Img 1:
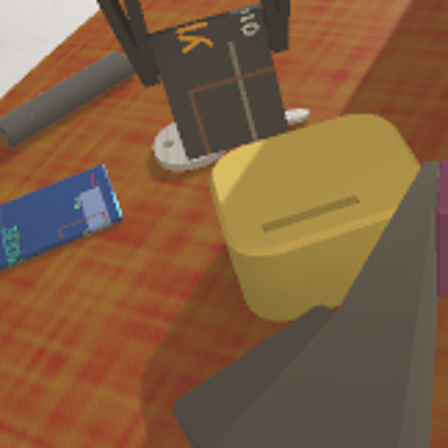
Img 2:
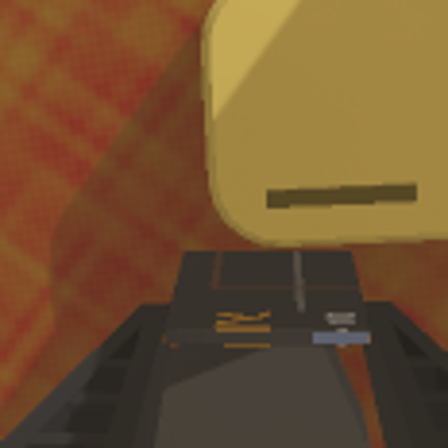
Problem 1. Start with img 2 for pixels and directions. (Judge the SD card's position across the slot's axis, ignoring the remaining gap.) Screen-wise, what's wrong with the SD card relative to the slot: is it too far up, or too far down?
It's too far down on the screen.

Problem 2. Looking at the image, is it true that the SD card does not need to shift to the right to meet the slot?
No

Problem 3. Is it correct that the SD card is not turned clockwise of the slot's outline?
No

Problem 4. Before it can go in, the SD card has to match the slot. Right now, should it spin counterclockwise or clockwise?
counterclockwise

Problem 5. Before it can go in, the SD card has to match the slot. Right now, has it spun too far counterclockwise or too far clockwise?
clockwise
